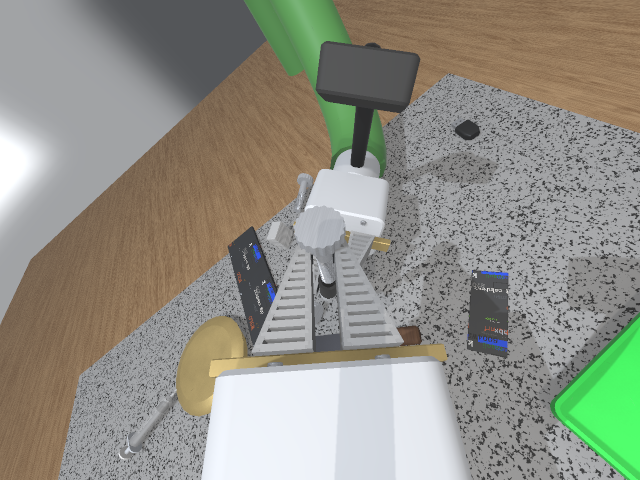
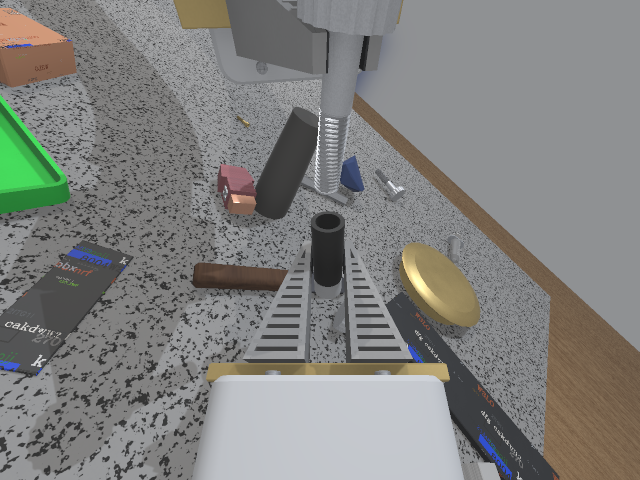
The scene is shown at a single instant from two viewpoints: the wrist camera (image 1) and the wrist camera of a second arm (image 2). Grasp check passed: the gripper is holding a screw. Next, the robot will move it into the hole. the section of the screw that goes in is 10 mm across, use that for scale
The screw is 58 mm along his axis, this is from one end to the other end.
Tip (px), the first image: (328, 277)
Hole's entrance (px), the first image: (328, 279)
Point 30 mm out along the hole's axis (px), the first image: (328, 267)
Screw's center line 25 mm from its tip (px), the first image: (325, 259)
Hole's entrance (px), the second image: (327, 221)
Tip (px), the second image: (326, 187)
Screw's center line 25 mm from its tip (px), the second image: (333, 125)
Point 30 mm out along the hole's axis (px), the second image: (327, 154)
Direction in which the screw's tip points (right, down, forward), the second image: [-0.10, 0.62, 0.77]
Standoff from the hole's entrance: 15 mm
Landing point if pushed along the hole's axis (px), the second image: (326, 218)
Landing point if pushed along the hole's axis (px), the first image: (328, 282)

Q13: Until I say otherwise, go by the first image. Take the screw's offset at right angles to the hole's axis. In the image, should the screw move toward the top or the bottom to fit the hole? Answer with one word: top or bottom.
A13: top

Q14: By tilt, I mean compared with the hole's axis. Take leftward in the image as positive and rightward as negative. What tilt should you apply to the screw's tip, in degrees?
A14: 4°

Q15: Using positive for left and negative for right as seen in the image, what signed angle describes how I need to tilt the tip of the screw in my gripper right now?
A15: 4°

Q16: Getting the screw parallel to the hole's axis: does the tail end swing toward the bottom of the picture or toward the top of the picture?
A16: Down

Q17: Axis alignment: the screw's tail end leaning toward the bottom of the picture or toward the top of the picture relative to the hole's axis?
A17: Up

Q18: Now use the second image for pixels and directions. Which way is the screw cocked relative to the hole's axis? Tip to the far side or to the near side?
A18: Far side

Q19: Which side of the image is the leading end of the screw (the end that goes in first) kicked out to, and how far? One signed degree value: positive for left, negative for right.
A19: 6°

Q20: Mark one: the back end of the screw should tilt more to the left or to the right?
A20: left
